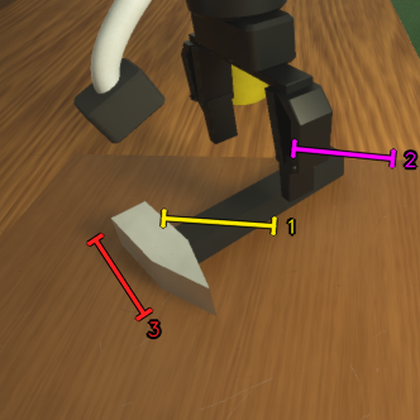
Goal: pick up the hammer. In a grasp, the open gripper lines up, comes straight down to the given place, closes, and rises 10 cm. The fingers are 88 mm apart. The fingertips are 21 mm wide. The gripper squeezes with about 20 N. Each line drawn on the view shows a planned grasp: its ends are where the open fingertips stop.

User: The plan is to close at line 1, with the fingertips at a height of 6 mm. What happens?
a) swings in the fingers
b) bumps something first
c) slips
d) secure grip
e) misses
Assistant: b
